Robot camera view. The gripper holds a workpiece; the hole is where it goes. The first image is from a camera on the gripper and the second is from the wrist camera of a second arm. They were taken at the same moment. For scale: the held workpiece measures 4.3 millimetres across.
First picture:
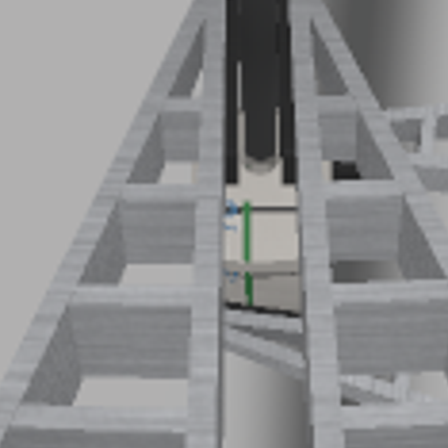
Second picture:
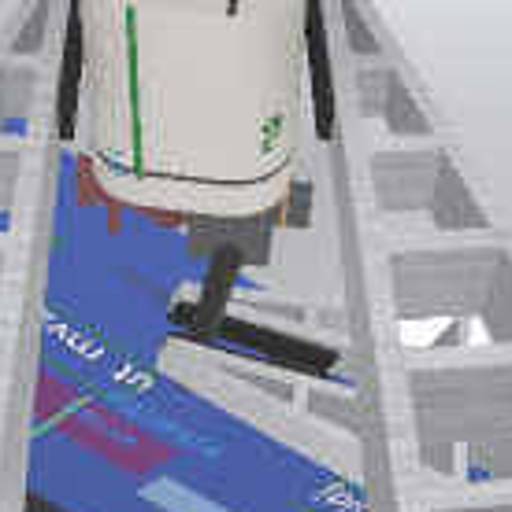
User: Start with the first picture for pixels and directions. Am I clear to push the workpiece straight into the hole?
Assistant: Not yet. Tilt the workpiece's rear end 10 degrees to the near side, pivoting on its tip. Shift the workpiece 0.75 cm to the far side. Then push it straight in.
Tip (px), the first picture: [260, 147]
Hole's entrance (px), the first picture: [259, 156]
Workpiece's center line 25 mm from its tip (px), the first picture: [257, 17]
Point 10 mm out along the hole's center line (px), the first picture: [259, 126]
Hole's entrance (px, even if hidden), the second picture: [172, 159]
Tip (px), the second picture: [228, 256]
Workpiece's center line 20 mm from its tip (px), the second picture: [202, 329]
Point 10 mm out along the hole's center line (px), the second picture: [173, 208]
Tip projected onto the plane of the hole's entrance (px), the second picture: [230, 166]
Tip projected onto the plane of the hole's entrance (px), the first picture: [261, 204]
